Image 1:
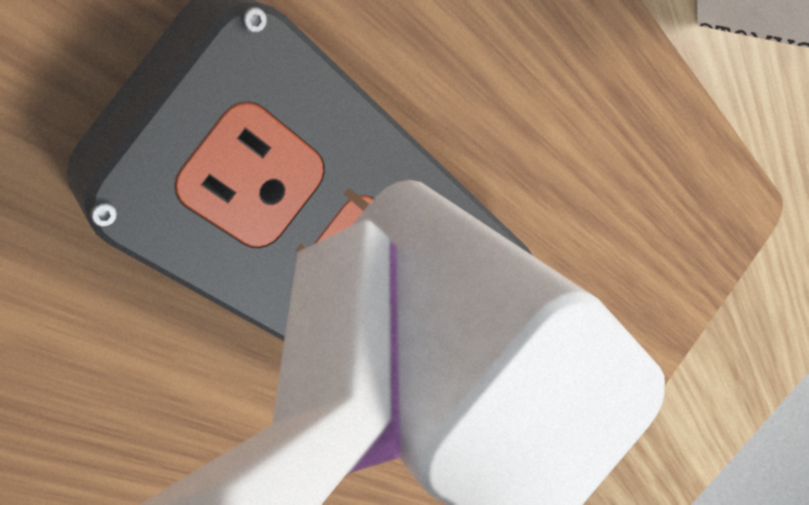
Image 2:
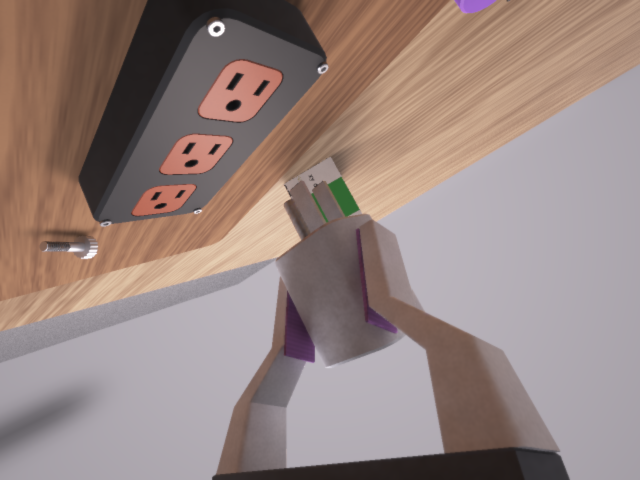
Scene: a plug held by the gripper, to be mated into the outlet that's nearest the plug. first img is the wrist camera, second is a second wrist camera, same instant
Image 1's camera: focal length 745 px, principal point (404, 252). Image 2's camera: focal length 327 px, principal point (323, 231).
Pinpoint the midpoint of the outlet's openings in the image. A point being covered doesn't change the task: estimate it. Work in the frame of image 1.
(253, 178)
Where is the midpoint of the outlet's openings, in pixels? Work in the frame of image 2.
(241, 94)
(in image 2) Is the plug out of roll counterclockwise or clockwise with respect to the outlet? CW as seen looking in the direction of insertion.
Clockwise
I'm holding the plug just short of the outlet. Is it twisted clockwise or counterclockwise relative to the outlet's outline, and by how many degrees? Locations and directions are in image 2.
Clockwise, 2 degrees.
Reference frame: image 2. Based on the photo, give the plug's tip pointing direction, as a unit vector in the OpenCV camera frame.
[-0.46, -0.87, 0.20]
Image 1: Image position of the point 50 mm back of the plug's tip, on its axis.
(519, 396)
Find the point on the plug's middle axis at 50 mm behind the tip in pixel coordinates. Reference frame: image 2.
(365, 319)
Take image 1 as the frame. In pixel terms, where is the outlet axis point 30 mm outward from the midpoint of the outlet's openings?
(309, 227)
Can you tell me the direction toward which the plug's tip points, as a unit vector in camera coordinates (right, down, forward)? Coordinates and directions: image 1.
[-0.48, -0.40, 0.78]
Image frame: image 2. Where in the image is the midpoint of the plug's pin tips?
(298, 193)
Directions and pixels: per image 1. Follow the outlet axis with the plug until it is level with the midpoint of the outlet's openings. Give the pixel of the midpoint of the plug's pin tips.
(261, 168)
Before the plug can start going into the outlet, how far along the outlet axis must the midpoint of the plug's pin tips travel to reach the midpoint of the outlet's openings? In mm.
44 mm
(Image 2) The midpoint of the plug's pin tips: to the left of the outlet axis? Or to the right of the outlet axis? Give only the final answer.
Right
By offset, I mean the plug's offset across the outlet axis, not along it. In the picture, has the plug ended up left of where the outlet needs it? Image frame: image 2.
No
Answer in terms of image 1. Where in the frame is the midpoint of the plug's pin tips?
(351, 242)
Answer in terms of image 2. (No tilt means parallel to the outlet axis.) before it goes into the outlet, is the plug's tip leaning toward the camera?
no
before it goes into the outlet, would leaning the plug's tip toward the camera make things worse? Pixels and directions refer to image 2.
no
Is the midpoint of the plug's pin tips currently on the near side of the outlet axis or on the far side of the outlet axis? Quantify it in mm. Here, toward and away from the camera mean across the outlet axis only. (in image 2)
Far side, 2 mm
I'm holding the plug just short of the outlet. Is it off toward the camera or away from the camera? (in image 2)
It's off away from the camera.
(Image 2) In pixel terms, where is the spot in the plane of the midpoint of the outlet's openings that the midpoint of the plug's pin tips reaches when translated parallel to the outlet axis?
(247, 96)
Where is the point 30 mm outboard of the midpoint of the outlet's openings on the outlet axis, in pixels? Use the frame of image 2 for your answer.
(276, 161)
